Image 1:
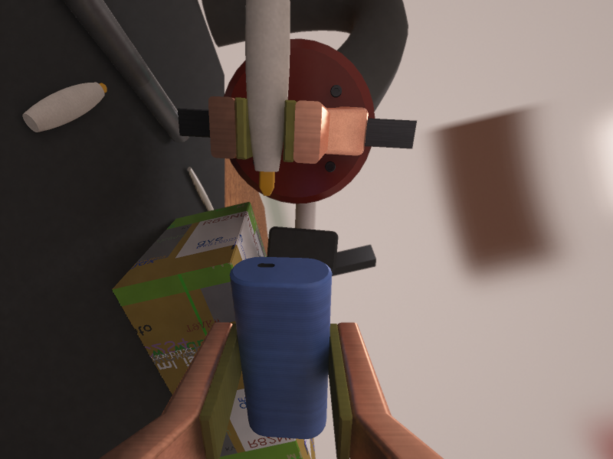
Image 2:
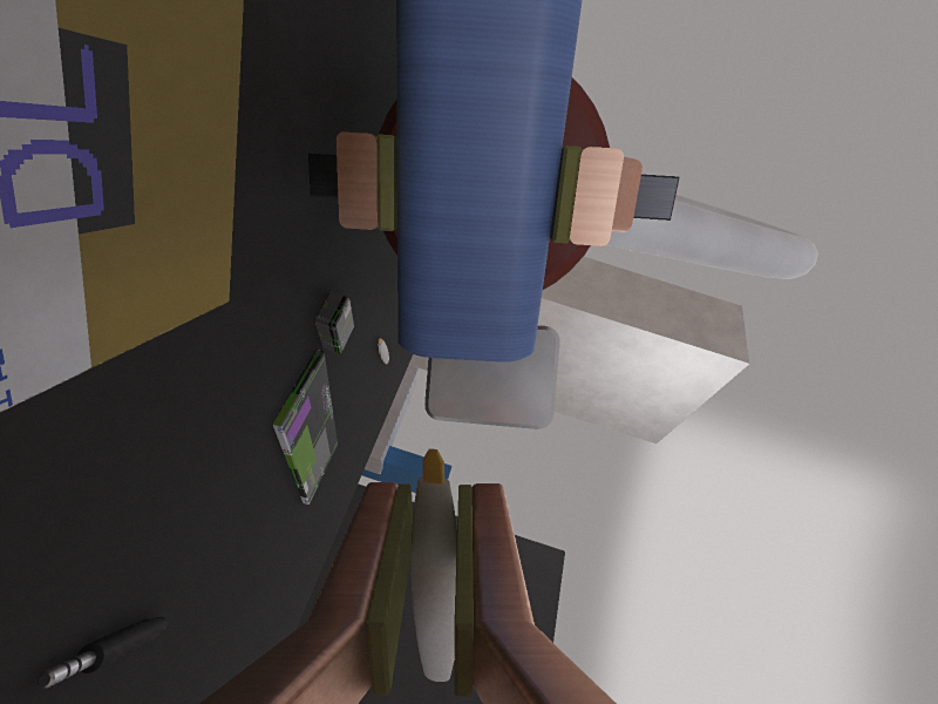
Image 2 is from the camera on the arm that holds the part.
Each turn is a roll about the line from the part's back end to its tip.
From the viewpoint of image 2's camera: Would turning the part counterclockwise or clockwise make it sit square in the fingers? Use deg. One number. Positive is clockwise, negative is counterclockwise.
-11.6
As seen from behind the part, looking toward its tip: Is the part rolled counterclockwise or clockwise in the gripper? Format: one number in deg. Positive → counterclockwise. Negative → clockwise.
11.6
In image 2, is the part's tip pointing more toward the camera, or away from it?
toward
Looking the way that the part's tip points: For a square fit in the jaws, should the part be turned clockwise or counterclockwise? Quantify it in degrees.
clockwise, 11.6°
